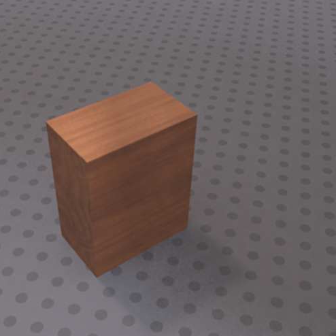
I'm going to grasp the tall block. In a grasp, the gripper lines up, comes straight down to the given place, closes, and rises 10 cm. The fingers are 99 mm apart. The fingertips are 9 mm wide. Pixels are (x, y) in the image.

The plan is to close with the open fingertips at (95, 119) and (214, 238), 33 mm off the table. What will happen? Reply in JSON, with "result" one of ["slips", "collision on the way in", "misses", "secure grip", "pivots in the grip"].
{"result": "secure grip"}
